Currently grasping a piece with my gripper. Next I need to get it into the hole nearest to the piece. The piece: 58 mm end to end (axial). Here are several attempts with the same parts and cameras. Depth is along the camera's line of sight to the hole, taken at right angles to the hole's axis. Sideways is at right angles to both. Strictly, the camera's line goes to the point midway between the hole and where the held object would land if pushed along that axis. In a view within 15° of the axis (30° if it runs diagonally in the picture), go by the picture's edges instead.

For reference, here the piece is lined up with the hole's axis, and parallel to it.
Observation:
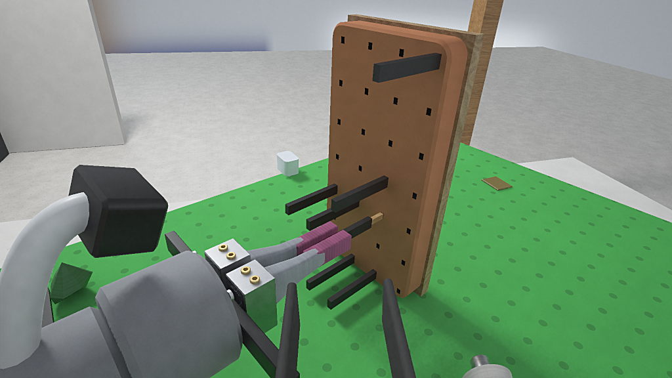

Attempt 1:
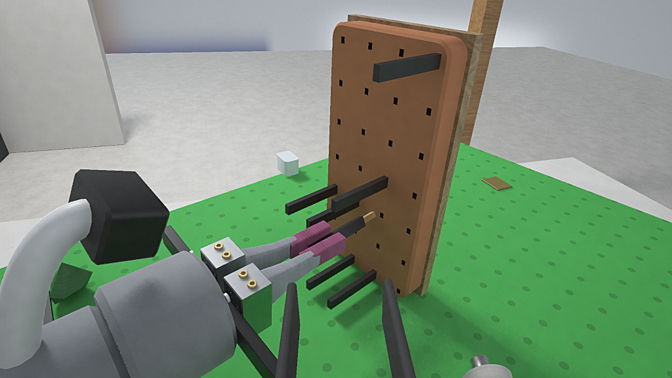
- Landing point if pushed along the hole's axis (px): [374, 213]

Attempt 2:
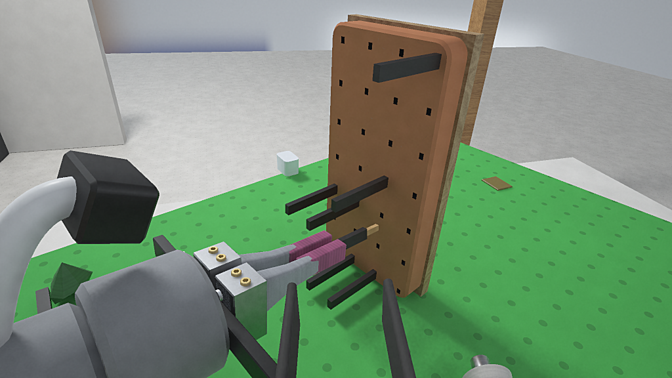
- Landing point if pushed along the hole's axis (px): [385, 222]

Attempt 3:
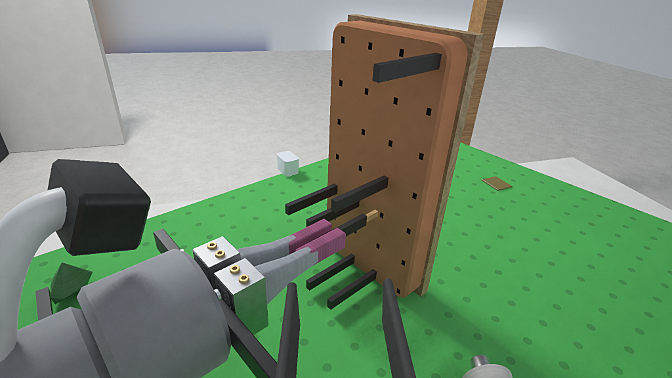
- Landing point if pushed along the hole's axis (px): [382, 209]

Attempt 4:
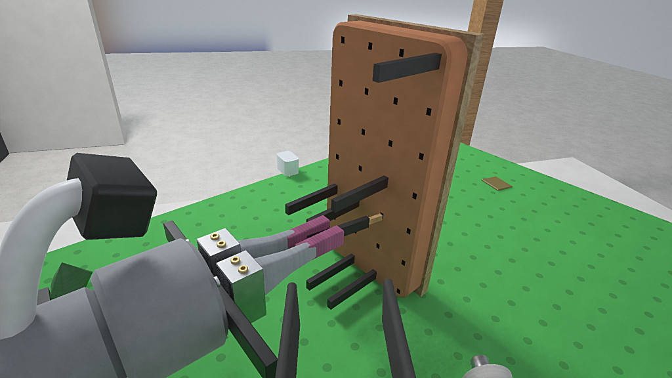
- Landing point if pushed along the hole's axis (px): [381, 216]

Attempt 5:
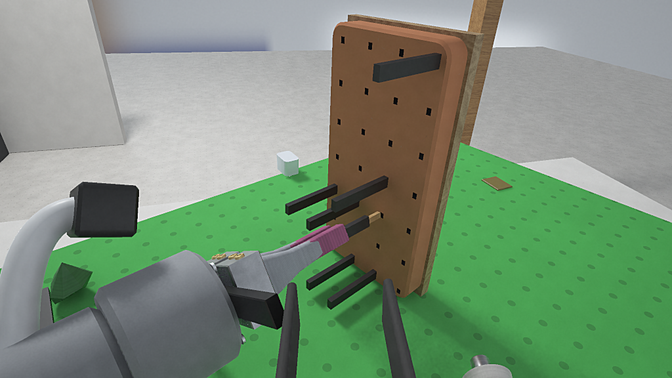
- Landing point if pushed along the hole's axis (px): [379, 214]

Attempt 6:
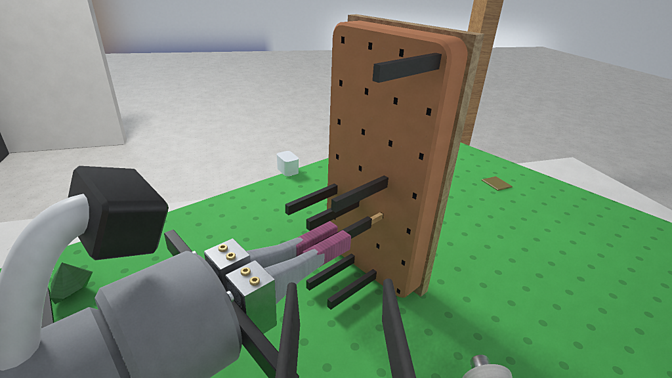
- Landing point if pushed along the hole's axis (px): [381, 215]

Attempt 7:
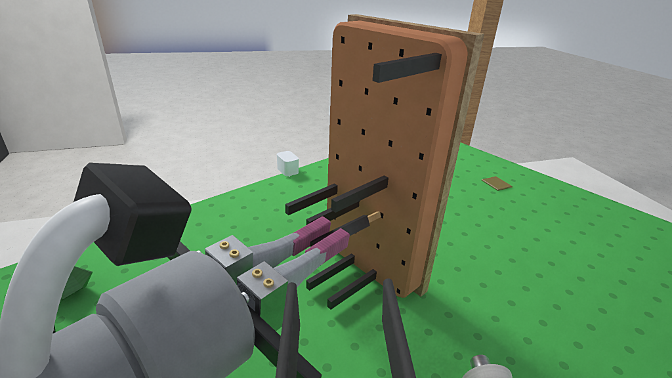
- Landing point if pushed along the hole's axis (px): [379, 214]
